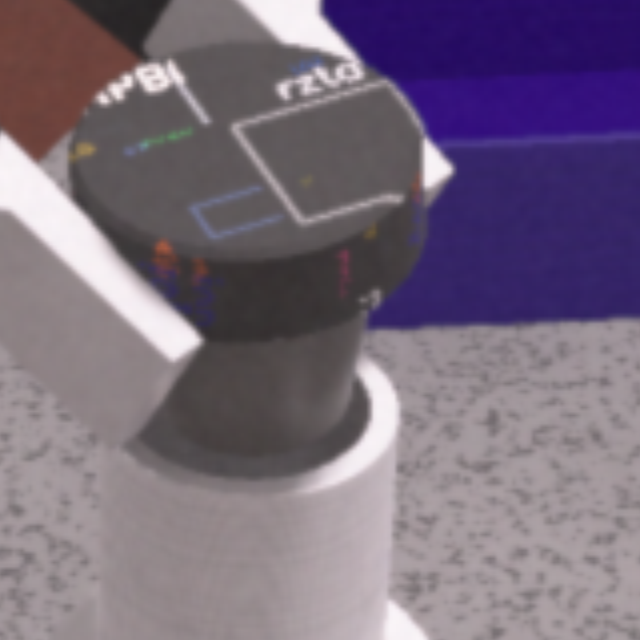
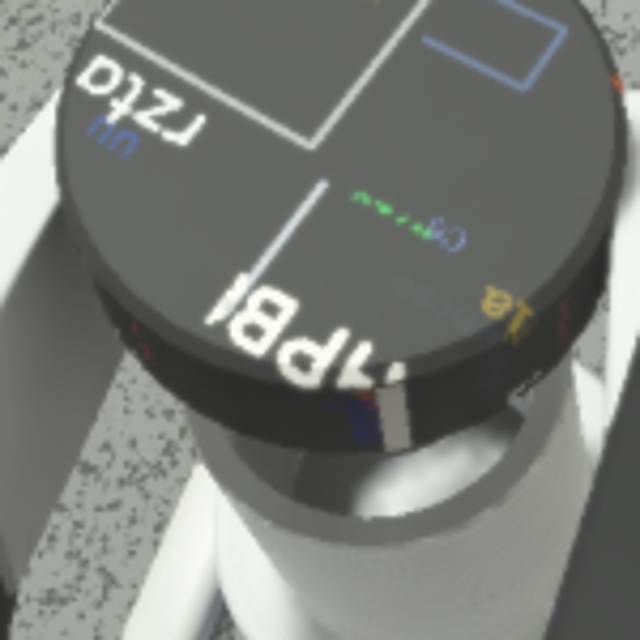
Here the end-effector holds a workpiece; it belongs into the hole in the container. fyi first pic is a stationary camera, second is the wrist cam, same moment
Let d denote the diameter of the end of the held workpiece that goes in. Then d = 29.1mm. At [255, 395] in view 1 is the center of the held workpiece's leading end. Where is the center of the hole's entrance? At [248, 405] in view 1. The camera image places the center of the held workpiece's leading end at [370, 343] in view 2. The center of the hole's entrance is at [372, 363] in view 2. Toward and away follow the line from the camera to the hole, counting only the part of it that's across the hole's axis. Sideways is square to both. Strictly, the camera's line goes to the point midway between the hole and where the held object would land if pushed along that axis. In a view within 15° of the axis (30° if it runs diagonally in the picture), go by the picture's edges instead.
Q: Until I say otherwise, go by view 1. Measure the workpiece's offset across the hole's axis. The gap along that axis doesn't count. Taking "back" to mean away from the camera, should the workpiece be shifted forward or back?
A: back
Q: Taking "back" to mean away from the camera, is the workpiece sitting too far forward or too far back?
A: too far forward
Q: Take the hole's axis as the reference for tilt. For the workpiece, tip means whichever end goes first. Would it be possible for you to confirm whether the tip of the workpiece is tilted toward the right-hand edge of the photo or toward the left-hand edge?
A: It is tilted toward the right-hand edge.
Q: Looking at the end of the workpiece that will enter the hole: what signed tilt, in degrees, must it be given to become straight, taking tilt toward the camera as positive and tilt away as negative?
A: 4°
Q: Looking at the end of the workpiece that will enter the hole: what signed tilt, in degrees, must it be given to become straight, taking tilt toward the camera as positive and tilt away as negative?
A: 4°
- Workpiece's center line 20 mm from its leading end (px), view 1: [250, 266]
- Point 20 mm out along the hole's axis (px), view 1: [253, 270]
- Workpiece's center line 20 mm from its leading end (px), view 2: [354, 237]
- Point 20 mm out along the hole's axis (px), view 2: [333, 260]
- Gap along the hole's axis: 2.1 mm
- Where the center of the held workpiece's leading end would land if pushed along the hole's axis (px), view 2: [374, 352]
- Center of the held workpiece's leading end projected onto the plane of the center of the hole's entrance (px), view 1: [254, 409]
